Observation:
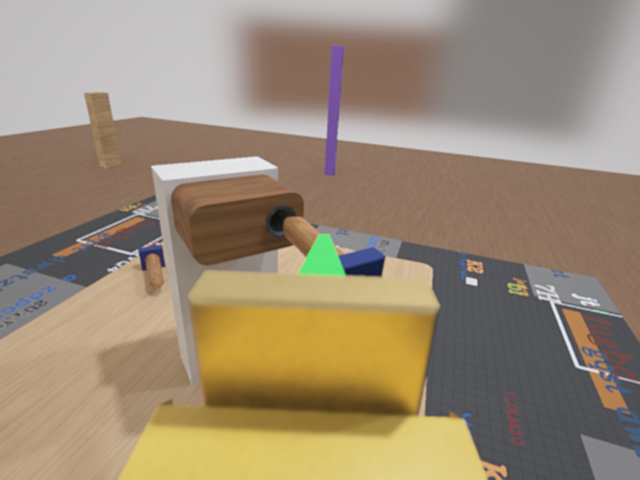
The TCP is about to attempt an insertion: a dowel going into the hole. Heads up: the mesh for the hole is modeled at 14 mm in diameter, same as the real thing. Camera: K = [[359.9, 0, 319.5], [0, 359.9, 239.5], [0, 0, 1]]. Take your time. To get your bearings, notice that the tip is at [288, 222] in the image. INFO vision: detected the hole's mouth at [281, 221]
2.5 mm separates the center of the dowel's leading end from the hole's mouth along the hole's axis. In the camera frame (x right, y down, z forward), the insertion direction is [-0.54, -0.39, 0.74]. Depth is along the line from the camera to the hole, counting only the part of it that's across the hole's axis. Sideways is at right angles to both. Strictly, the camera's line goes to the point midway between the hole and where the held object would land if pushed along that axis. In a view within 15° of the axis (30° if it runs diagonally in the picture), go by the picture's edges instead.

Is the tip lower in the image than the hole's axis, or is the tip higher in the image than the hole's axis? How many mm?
Higher, 2.0 mm
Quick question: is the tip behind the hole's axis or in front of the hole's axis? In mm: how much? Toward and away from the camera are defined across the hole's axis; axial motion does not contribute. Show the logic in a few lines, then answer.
Tip at [288, 222], hole at [281, 221]
Gap along the axis ≈ 2.5 mm
Pushed straight in, it lands at [286, 220]
Its miss has a component of 3.2 px away from the viewer
Scale that way ≈ 1.48 px/mm
Offset = 3.2 / 1.48 = 2.2 mm
Final answer: Behind, 2.2 mm
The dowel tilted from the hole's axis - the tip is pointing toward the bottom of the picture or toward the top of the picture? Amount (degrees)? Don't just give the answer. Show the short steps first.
Tip at [288, 222]
20 mm back along its center line: [305, 238]
If it were straight, that would be at [307, 236]
The difference has a component of 2.4 px toward the bottom of the picture
At about 1.96 px/mm, that's 2.4 / 1.96 = 1.2 mm
Its back end leans asin(1.2 / 20) = 3° that way, so its tip points toward the top of the picture
Final answer: Up, 3°
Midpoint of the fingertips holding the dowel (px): [323, 255]
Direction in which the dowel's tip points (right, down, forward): [-0.50, -0.44, 0.74]
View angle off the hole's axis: 35°
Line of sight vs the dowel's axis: 36°
